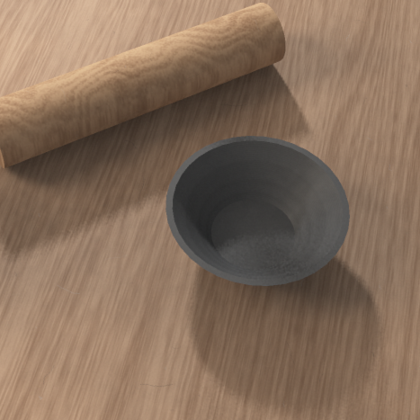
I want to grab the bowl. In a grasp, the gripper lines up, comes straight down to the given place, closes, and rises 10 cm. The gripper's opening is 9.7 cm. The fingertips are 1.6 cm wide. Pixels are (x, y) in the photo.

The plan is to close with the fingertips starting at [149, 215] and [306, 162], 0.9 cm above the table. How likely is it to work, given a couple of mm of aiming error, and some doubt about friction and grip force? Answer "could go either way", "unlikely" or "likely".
could go either way
